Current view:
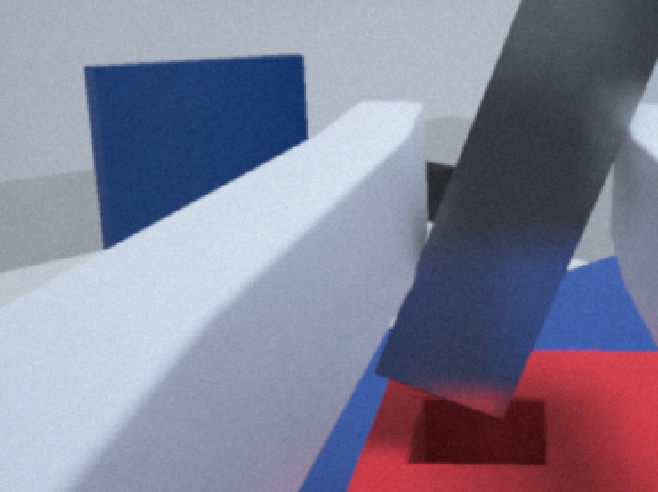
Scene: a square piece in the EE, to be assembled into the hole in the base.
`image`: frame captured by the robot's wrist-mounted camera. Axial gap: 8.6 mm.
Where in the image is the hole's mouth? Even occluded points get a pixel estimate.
(480, 428)
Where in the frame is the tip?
(443, 370)
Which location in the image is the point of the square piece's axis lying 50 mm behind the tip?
(574, 52)
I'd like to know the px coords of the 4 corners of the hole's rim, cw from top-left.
(424, 397), (544, 398), (546, 463), (406, 461)
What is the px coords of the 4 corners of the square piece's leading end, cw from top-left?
(395, 327), (500, 366), (498, 419), (377, 374)
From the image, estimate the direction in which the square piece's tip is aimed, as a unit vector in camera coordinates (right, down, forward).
[-0.38, 0.91, 0.19]
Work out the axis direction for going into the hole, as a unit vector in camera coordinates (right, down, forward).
[-0.01, 0.97, 0.23]
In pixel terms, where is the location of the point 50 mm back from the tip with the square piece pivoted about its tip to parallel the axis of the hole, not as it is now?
(438, 25)
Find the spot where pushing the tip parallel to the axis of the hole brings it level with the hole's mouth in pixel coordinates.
(444, 423)
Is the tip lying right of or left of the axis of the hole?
Left
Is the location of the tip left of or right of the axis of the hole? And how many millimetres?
Left, 5 mm
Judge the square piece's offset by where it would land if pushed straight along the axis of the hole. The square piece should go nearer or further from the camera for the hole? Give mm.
Nearer, 2 mm.
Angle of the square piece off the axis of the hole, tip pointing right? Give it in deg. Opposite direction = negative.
-22
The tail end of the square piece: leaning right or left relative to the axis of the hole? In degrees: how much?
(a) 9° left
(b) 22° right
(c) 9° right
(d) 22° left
b
